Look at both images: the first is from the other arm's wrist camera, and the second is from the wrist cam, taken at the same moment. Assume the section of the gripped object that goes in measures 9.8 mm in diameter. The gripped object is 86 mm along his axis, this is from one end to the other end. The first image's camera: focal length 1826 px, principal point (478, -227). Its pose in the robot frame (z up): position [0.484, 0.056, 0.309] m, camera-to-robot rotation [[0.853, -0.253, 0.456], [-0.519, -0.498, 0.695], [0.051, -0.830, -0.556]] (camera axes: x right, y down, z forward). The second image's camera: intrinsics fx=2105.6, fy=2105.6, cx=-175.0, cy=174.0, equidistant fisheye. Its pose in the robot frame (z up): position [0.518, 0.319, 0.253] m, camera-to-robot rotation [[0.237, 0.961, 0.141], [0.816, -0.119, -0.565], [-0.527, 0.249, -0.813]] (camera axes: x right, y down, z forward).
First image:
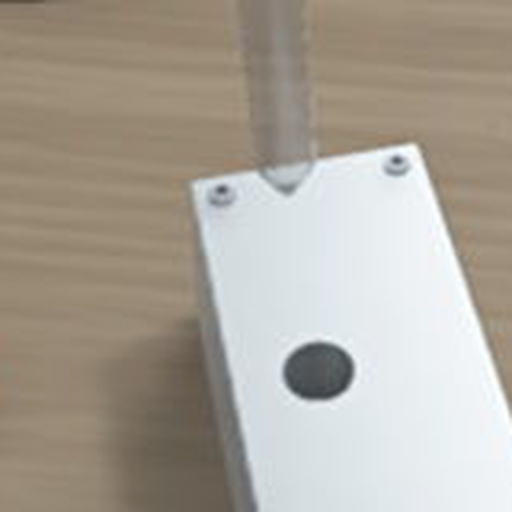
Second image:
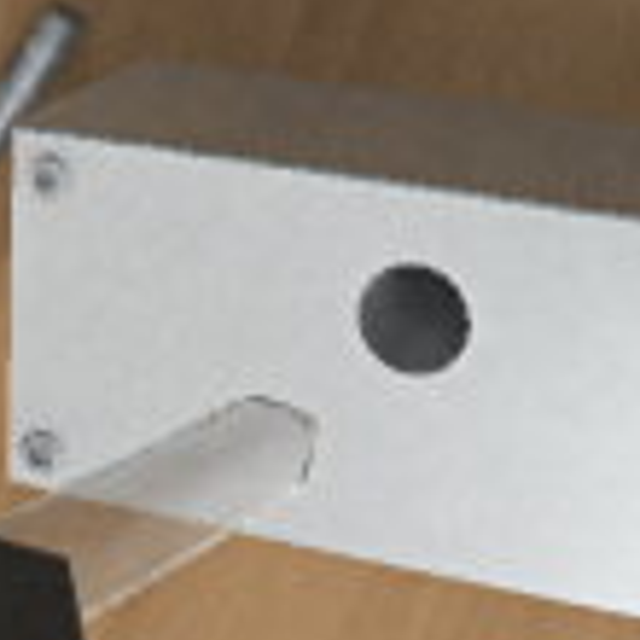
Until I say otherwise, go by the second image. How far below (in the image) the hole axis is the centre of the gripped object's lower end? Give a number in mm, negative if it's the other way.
-4.8
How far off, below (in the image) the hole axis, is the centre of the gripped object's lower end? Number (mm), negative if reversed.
-4.8
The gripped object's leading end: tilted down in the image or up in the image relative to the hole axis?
down
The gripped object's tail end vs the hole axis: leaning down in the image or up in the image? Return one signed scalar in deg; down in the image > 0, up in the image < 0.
-4
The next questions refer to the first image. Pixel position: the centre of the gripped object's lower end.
(287, 191)
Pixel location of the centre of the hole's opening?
(318, 371)
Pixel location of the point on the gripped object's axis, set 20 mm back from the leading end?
(281, 116)
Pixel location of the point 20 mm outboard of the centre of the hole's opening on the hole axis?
(319, 295)
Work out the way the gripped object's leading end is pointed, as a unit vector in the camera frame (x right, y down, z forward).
[-0.02, 0.74, 0.68]
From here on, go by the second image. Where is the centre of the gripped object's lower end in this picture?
(306, 424)
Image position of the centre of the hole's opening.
(413, 320)
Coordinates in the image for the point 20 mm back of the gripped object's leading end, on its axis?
(197, 485)
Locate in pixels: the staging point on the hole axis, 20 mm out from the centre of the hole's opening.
(357, 380)
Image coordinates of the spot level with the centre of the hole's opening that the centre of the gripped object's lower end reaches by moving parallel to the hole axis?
(438, 282)
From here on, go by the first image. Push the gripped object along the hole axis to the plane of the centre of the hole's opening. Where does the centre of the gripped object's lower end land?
(289, 364)
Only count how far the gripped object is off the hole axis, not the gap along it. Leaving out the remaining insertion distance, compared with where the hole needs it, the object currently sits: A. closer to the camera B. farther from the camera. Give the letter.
B
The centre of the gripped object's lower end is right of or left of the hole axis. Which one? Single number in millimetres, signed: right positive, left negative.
-5.2
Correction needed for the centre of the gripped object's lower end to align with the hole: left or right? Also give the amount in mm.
5.2 mm right
